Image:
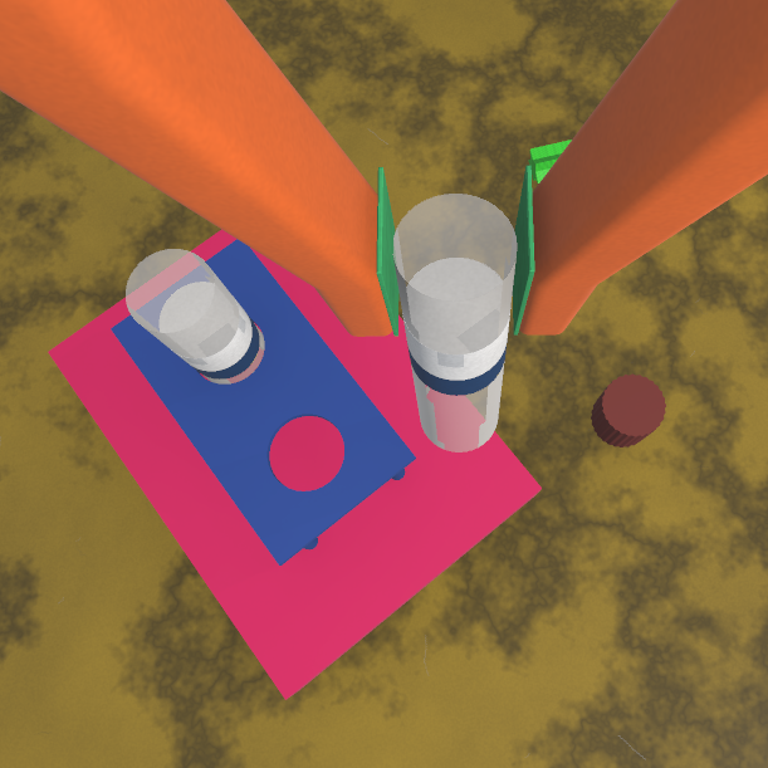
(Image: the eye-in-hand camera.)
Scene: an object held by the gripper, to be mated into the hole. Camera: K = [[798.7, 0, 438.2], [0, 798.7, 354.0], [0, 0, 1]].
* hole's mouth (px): (305, 452)
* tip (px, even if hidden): (459, 415)
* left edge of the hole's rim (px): (267, 452)
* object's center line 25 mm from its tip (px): (458, 379)
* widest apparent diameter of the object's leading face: 70 px
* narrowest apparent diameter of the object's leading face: 66 px
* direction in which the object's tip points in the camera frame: [0.03, 0.40, 0.92]
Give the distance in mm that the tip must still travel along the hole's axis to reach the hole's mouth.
Unclear when looking along the axis: about 0 to 21 mm. A look from the side would settle it.
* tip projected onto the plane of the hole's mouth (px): (459, 423)
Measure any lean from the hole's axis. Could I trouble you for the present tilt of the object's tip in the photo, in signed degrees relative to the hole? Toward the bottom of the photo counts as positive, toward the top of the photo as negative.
+8°
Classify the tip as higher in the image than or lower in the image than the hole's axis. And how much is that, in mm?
7.5 mm higher
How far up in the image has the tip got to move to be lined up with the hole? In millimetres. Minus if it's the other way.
-7.5
